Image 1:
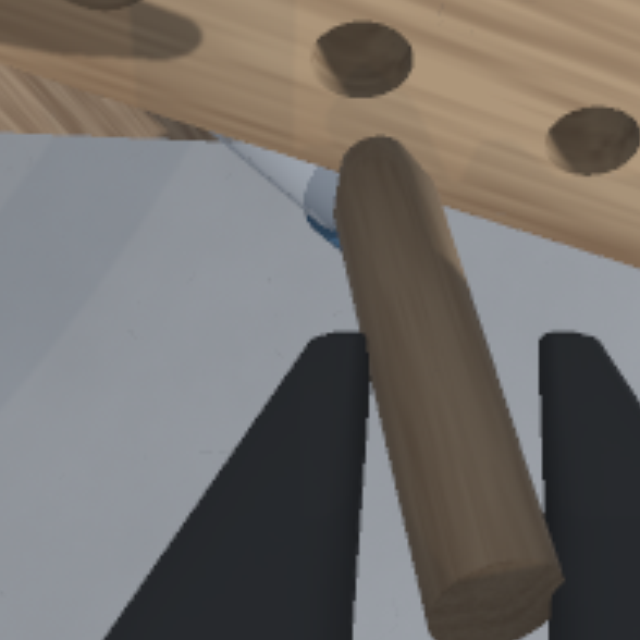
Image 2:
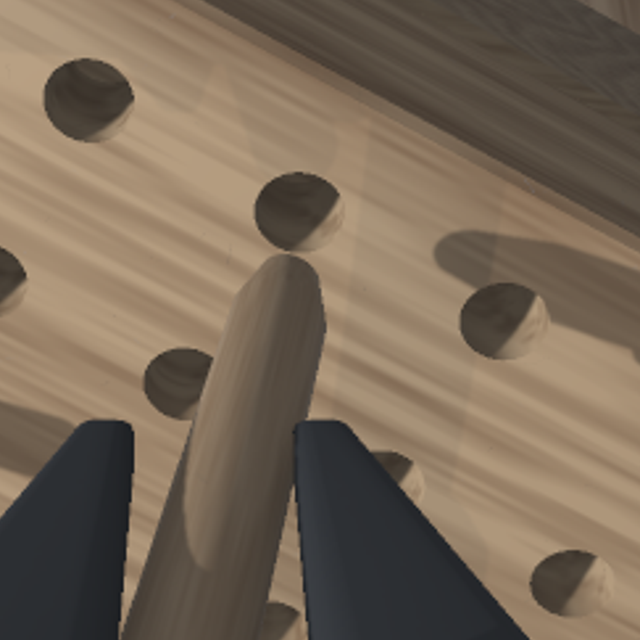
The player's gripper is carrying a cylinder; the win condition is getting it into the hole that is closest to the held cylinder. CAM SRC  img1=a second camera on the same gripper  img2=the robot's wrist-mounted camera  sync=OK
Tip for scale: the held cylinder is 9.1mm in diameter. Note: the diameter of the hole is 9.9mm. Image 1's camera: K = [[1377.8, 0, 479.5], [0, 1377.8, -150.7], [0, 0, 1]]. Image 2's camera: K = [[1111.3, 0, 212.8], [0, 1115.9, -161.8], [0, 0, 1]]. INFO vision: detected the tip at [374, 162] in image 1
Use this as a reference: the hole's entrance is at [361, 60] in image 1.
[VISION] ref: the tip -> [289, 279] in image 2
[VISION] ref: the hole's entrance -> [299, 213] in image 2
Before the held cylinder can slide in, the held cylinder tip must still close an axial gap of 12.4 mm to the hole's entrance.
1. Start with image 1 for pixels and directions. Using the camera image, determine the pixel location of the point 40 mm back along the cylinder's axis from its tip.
[490, 583]

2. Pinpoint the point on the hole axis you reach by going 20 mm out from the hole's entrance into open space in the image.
[360, 225]

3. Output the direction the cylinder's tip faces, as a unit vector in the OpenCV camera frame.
[-0.25, -0.48, 0.84]

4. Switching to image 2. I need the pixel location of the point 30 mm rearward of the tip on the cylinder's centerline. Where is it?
[212, 559]

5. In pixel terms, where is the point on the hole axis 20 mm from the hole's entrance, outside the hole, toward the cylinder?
[301, 340]

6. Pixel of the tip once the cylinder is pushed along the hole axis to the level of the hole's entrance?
[289, 206]

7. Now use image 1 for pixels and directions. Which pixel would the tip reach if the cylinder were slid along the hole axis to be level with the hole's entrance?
[373, 65]

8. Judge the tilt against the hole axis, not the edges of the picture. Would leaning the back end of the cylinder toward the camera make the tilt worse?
Yes

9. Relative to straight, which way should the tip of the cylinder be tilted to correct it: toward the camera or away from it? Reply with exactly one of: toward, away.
toward

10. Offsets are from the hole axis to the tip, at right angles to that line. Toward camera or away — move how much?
0.7 mm toward the camera.

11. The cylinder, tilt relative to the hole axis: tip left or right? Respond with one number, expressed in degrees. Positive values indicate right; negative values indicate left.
-10

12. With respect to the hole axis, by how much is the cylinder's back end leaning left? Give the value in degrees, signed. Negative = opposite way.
-10
